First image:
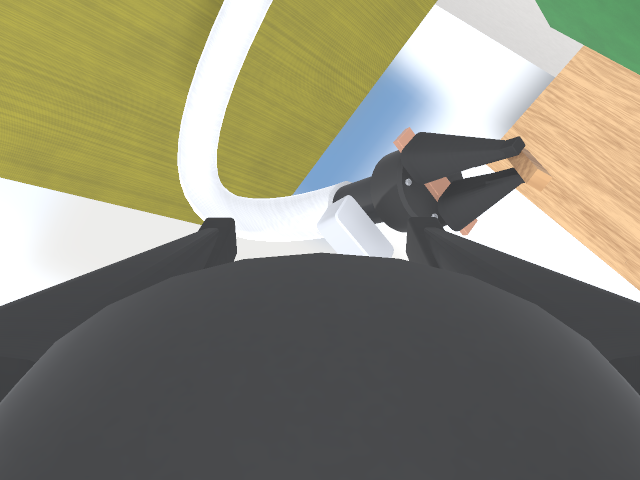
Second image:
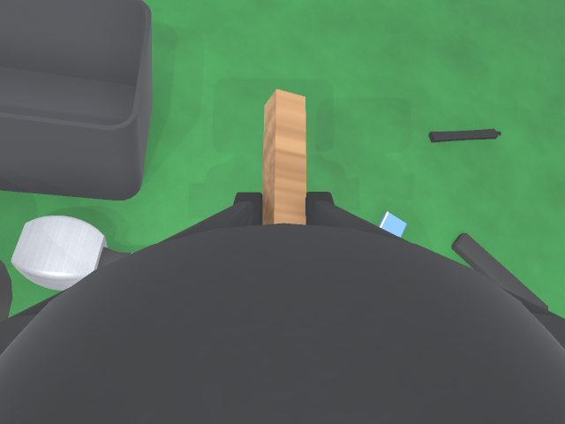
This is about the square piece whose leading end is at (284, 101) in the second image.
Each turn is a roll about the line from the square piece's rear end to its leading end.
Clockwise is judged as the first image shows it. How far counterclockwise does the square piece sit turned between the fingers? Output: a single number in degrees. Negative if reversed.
+23.8

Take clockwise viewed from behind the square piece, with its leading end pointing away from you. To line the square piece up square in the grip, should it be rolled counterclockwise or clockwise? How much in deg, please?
23.8° counterclockwise

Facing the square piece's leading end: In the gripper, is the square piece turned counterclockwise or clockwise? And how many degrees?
23.8° counterclockwise
